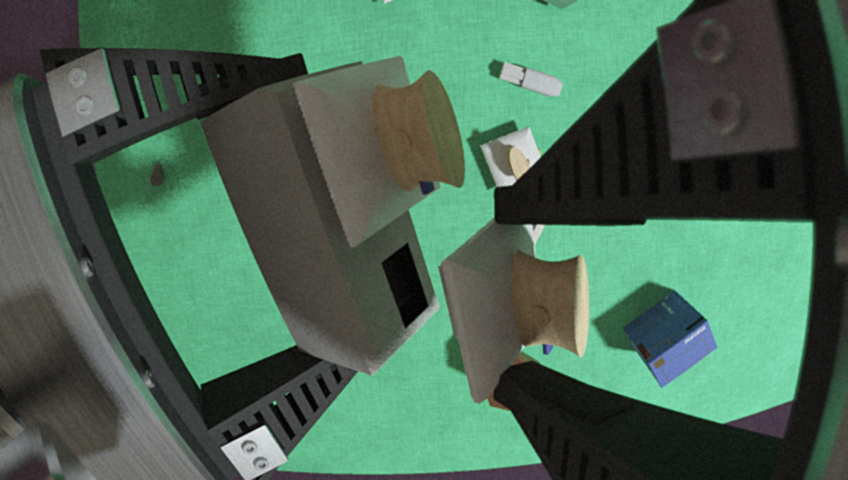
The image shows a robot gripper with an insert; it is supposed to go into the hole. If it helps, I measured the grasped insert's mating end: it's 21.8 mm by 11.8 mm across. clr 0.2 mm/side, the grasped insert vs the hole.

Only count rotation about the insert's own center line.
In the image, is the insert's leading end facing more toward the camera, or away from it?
away

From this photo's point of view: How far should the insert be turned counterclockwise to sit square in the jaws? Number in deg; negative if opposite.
-22
